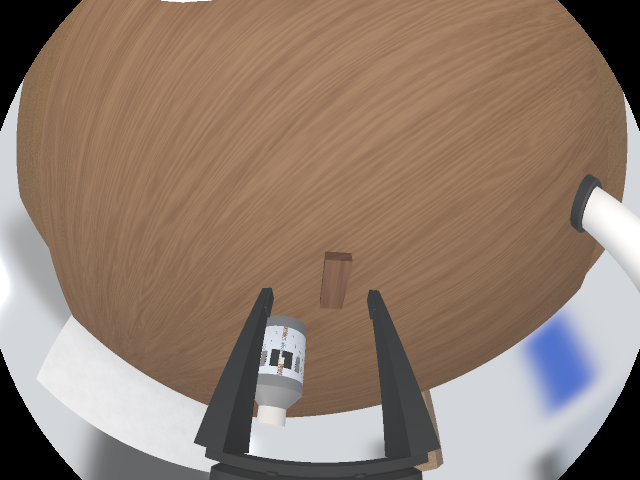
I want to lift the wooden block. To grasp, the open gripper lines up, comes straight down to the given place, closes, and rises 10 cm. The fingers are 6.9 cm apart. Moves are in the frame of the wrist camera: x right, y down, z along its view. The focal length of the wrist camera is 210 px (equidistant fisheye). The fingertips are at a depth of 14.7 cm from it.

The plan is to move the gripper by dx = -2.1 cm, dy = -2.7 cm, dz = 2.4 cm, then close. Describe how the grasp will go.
A finger hits the wooden block on the way in.

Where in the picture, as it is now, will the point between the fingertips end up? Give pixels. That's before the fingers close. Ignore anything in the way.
[294, 255]
